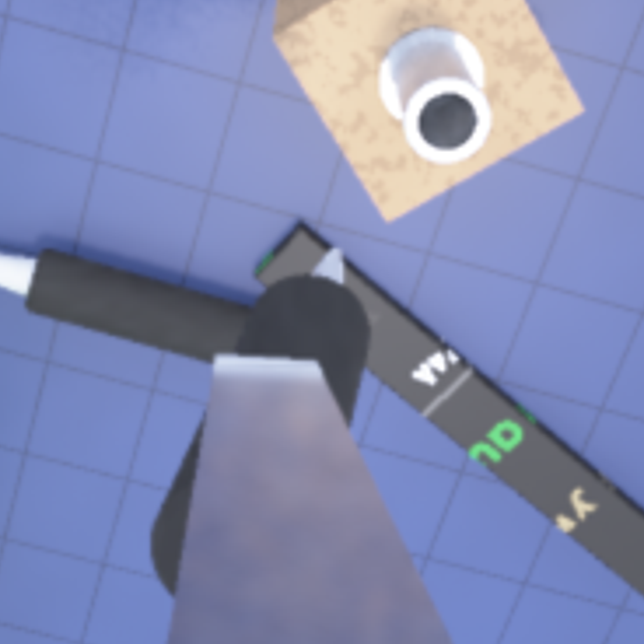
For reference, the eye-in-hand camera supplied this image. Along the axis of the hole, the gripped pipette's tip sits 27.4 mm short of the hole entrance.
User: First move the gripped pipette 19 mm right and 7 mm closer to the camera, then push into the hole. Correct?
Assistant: Not yet. Swing the gripped pipette's rear end 7° right and 3° farther from the camera, pivoting on its tip. Then make that move, and push it straight in.
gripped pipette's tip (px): (335, 253)
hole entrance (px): (447, 121)
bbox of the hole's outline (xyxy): [416, 90, 479, 151]
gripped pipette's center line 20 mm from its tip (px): (317, 308)
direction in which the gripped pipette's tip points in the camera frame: [0.18, -0.37, 0.91]
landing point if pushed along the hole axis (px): (331, 189)
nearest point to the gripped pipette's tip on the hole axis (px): (468, 177)
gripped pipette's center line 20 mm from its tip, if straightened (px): (339, 313)
